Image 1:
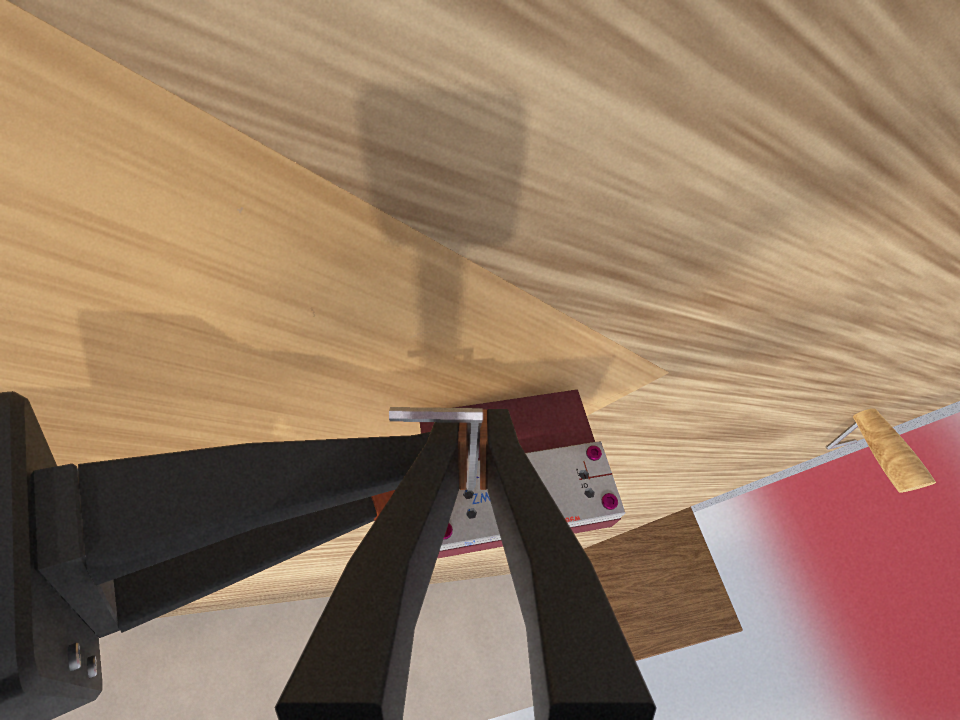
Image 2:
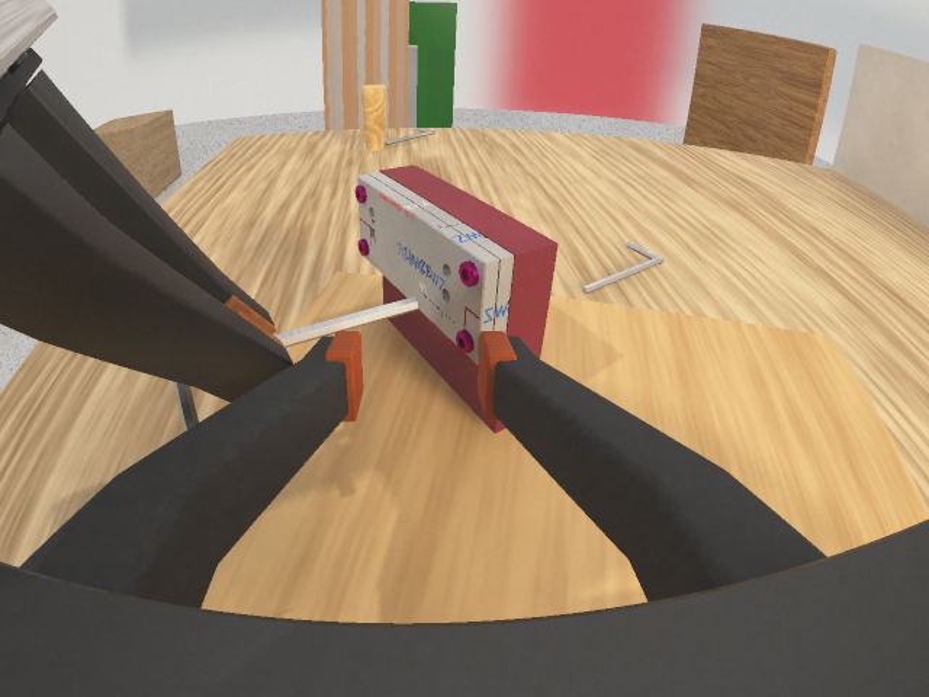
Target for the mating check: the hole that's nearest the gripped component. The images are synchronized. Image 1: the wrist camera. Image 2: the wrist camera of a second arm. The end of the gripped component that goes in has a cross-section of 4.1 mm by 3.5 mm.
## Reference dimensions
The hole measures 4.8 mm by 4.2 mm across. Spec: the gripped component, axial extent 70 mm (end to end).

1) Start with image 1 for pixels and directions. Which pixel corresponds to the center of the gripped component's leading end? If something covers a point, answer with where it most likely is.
[470, 486]
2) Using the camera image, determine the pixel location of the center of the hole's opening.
[468, 493]
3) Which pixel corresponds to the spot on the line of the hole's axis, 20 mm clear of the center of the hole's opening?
[468, 479]
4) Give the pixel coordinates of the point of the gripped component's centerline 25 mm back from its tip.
[471, 466]
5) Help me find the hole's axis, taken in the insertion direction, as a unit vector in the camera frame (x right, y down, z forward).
[-0.01, 0.54, 0.84]
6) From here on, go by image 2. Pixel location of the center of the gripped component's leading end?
[416, 303]
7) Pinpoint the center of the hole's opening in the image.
[446, 295]
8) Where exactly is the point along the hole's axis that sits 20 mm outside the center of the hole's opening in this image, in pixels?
[384, 314]
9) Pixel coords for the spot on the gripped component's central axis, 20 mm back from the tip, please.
[350, 321]
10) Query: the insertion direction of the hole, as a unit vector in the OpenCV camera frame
[0.84, -0.28, 0.47]
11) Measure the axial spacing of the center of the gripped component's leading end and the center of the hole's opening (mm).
9.4
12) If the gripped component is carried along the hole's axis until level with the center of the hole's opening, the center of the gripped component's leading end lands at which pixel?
[444, 295]
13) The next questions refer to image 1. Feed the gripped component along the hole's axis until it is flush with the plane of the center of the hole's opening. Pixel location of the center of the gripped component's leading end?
[470, 493]
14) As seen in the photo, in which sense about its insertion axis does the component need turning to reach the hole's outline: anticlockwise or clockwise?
anticlockwise
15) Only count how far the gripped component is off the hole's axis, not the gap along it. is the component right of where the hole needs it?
yes
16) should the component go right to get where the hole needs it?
no
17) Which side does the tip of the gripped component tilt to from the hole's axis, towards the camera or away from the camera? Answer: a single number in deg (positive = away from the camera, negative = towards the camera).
1
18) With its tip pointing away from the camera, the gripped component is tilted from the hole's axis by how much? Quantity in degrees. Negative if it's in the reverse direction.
1
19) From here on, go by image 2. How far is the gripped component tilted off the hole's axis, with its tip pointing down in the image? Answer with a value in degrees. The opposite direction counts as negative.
1
